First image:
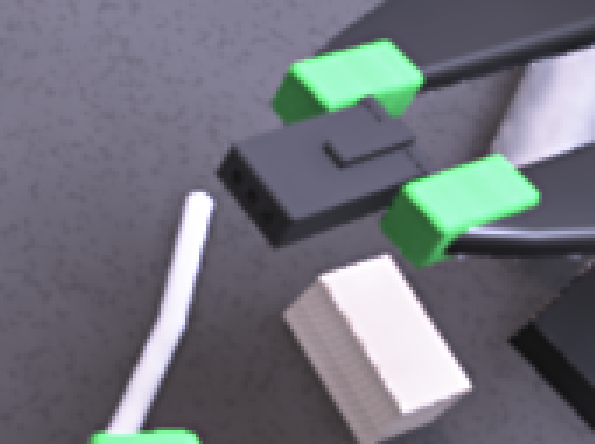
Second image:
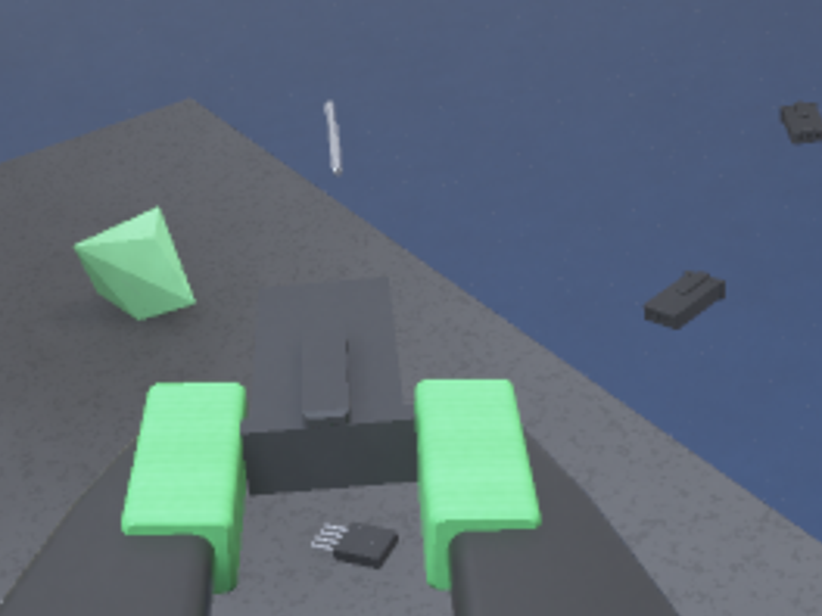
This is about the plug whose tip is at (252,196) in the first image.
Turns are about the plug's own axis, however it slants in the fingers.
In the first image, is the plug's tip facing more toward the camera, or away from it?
Toward
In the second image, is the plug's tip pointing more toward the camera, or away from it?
Away
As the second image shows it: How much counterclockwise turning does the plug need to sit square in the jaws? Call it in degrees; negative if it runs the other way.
-4
